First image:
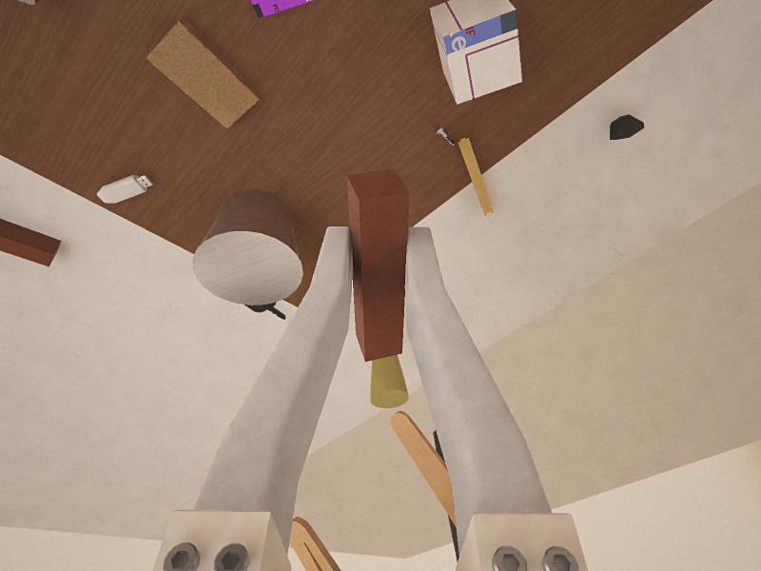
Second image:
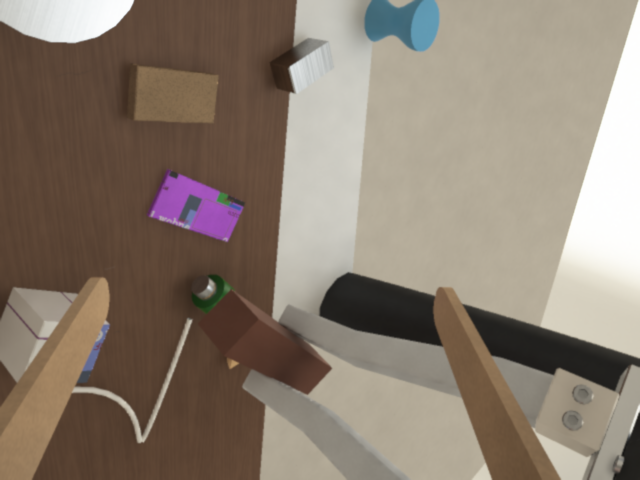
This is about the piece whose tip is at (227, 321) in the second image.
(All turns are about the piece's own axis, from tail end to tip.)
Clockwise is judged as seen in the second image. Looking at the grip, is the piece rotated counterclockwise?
No
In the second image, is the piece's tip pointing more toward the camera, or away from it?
Toward
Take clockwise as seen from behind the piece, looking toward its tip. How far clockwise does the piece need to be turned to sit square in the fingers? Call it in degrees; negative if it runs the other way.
17
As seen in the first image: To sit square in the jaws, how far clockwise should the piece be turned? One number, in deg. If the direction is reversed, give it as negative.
17
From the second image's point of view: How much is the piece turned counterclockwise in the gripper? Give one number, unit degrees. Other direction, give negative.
-17
